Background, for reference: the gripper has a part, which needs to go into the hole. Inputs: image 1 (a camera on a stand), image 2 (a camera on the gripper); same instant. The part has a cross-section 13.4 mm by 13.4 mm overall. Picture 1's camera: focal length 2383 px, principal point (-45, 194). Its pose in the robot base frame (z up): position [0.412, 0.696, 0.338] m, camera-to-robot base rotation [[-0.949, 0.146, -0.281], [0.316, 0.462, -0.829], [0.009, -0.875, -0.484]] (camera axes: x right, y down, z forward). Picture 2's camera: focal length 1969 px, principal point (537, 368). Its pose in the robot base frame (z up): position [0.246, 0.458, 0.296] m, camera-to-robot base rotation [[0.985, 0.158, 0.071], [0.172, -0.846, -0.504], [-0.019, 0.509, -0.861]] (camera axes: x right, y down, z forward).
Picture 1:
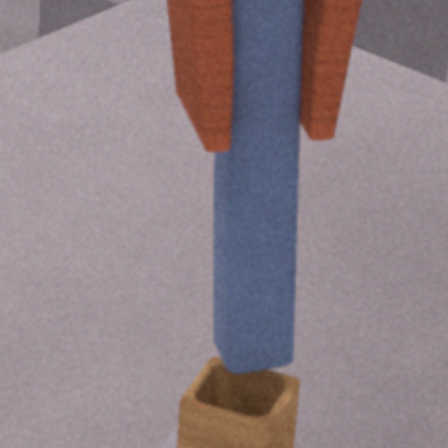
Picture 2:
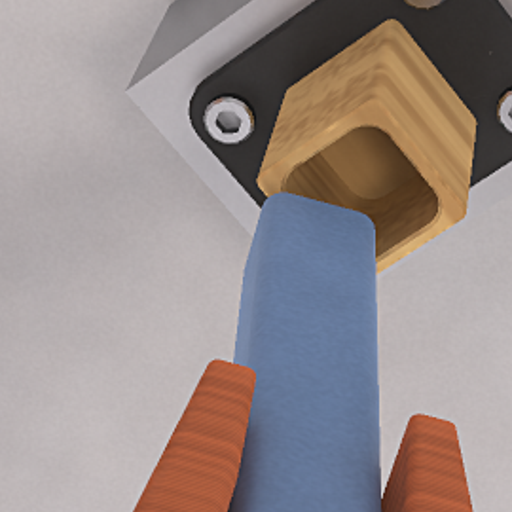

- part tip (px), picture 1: (253, 351)
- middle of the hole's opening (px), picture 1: (240, 389)
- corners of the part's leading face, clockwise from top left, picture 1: (215, 338), (273, 329), (291, 365), (231, 374)
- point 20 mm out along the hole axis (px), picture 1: (247, 299)
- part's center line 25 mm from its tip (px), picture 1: (254, 245)
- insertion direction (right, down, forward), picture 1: [-0.01, 0.87, 0.48]
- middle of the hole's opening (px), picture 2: (361, 198)
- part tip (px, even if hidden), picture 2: (309, 250)
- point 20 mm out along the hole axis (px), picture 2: (344, 277)
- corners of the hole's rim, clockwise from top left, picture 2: (273, 184), (372, 117), (449, 211), (351, 275)
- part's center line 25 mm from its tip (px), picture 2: (304, 347)
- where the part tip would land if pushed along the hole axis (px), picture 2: (312, 236)
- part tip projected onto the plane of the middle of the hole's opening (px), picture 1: (251, 368)
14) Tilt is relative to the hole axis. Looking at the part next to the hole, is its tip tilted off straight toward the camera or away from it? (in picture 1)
Its tip is tilted off away from the camera.
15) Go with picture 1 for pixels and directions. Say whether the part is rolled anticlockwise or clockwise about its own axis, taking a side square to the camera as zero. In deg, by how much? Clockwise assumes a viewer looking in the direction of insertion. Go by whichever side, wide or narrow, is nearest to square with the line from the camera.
16° anticlockwise
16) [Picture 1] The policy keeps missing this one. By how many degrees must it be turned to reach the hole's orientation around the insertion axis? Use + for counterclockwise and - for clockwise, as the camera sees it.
-36°
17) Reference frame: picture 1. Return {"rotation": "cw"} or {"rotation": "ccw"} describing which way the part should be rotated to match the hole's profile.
{"rotation": "cw"}
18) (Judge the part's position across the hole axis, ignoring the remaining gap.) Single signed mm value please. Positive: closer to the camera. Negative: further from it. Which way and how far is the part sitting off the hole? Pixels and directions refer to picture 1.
-7.7
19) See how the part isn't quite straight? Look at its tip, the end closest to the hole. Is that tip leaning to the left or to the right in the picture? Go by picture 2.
Left
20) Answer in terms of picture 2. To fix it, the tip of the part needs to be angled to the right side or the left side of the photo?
It needs to be angled to the right side.
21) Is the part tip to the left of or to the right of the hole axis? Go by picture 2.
left
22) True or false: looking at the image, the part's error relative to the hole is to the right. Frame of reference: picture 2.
False
